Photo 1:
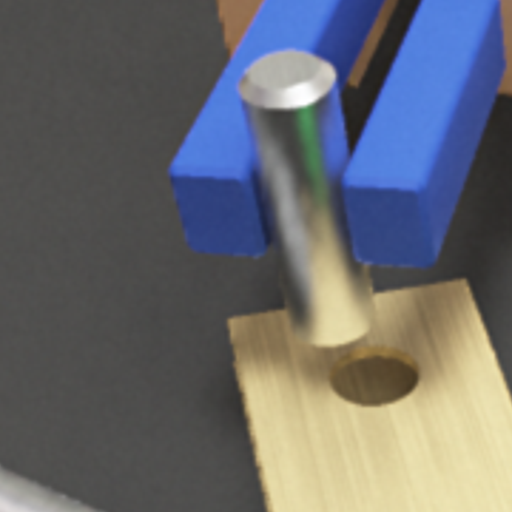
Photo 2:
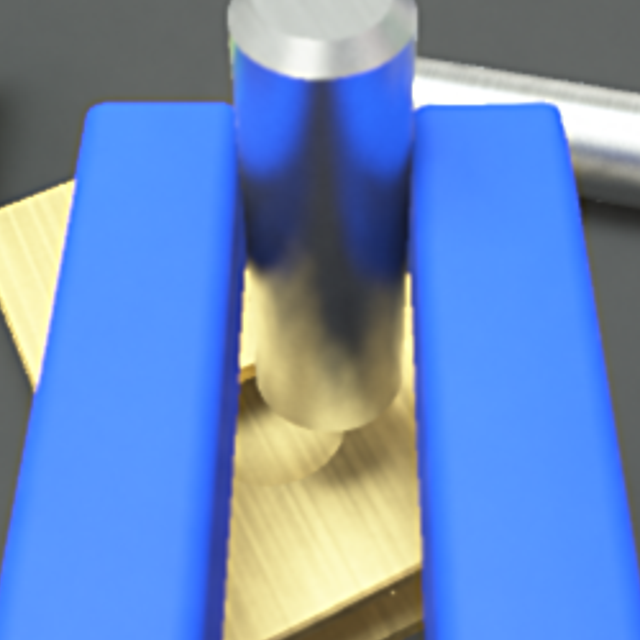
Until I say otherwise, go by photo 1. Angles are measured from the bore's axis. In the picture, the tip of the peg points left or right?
right
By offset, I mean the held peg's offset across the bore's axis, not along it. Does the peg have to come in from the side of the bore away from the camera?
Yes
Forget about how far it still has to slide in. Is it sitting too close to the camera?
No
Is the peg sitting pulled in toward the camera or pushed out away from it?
Pushed out away from the camera, 3.3 mm.
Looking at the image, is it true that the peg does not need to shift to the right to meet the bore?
No
